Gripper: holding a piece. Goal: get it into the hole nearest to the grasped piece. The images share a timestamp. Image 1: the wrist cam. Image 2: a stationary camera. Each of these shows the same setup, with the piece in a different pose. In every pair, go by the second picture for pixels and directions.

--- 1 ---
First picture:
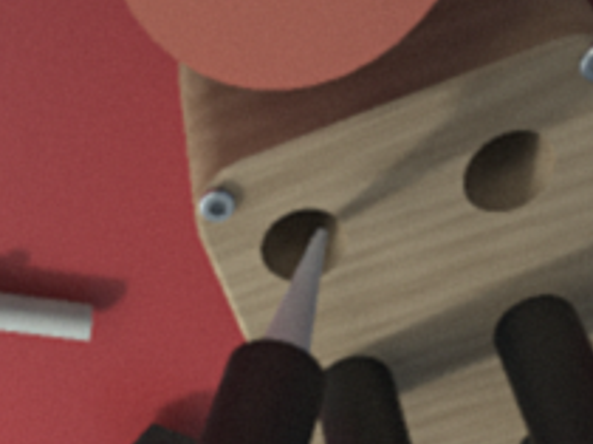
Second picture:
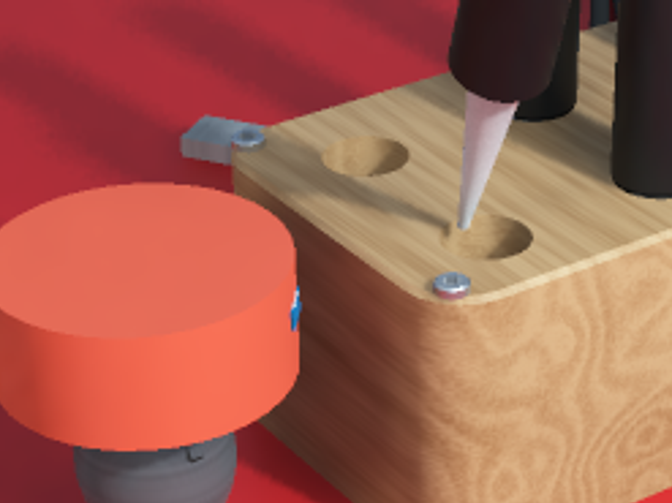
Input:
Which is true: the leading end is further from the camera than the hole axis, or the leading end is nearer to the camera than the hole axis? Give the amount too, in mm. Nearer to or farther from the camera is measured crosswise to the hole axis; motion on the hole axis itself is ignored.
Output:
Further, 2 mm
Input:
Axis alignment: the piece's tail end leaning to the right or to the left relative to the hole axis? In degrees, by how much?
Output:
Right, 9 deg
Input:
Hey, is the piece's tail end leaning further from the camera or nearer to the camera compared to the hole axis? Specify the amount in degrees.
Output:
Nearer, 18 deg
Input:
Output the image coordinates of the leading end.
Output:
(462, 226)
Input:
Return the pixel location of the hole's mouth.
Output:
(485, 237)
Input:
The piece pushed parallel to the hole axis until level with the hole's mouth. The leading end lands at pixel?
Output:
(462, 231)

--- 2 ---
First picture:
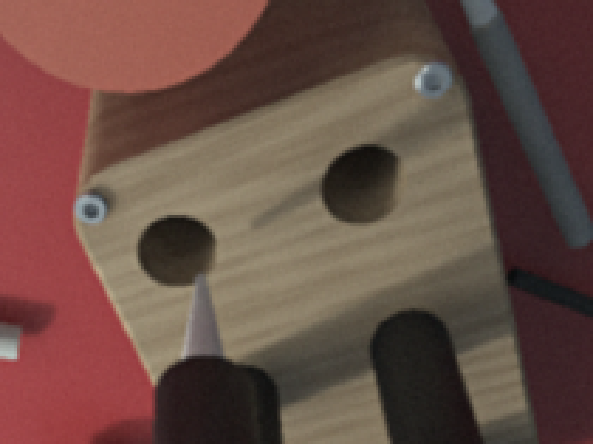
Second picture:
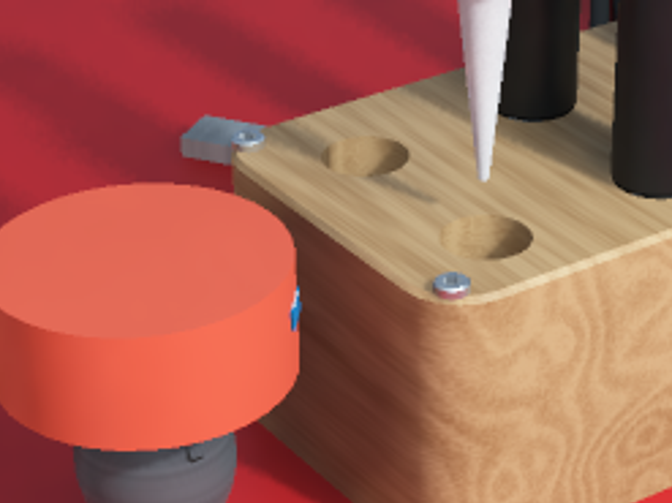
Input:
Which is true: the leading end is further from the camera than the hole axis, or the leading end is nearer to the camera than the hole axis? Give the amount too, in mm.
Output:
Further, 5 mm
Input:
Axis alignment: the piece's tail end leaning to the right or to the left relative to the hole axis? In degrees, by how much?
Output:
0 deg
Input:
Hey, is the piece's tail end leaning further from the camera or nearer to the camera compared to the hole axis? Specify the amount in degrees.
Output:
0 deg
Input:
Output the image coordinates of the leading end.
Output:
(483, 178)
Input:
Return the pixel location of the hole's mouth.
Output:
(485, 237)
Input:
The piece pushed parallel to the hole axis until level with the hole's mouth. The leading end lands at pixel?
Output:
(482, 224)

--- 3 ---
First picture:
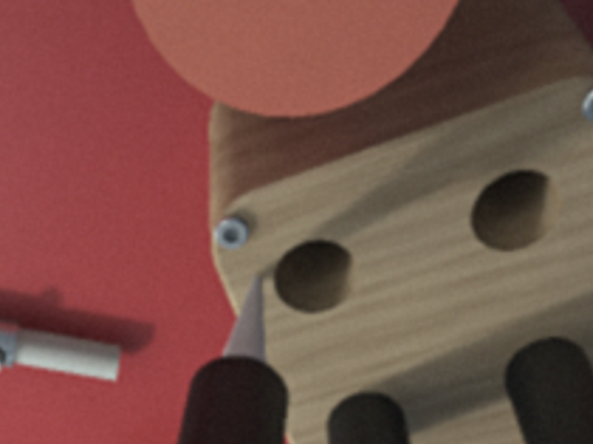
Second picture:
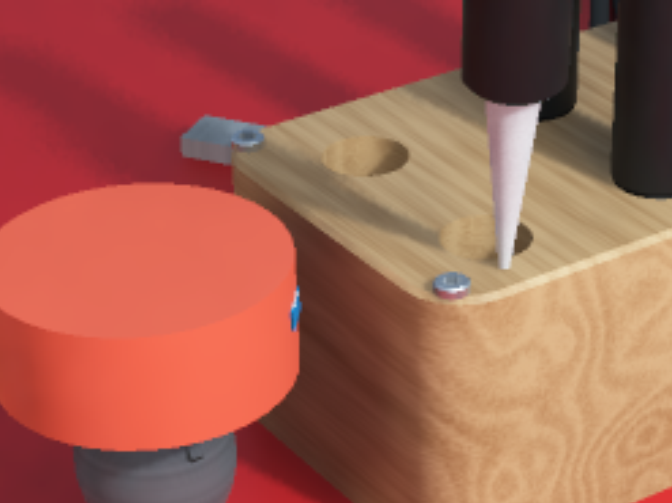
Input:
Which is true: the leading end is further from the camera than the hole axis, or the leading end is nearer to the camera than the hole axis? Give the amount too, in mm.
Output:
Nearer, 11 mm
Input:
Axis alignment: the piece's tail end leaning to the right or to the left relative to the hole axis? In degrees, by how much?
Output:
Right, 2 deg
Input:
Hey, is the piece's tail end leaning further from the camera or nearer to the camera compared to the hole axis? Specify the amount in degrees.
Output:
Nearer, 7 deg
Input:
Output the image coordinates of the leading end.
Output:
(503, 266)
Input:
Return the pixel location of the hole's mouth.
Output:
(485, 237)
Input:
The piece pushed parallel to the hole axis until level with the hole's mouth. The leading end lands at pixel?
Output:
(503, 267)

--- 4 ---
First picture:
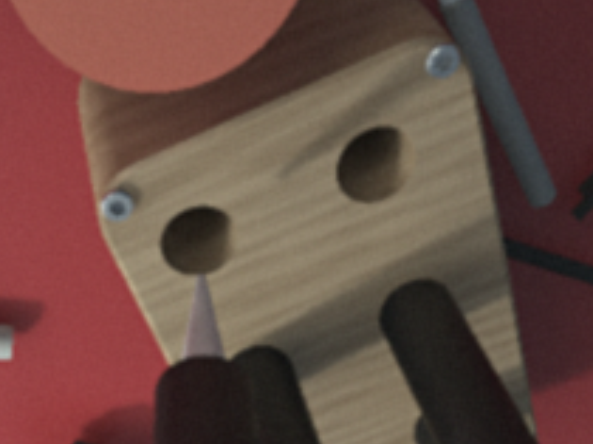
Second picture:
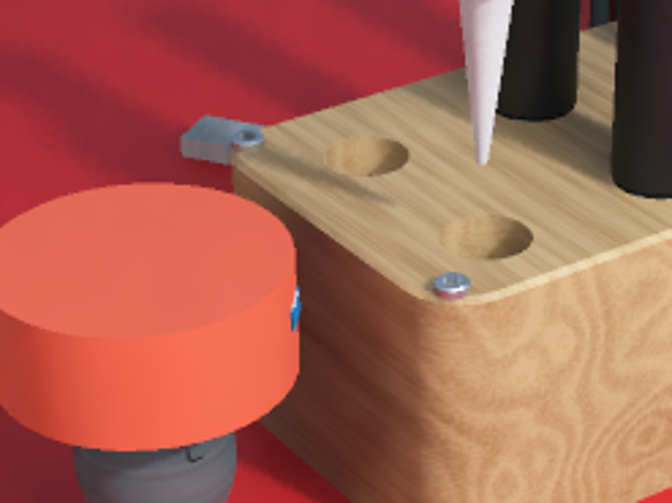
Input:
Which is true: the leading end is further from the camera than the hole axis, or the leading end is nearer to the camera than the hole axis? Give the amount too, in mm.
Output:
Nearer, 2 mm
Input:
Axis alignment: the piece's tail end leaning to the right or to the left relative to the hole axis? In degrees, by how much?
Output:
Right, 1 deg
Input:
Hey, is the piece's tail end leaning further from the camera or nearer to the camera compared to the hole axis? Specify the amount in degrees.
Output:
Nearer, 8 deg
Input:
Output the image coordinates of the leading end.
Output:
(481, 161)
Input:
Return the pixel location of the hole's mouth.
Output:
(485, 237)
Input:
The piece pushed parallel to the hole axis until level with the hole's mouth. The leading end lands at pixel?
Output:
(481, 243)
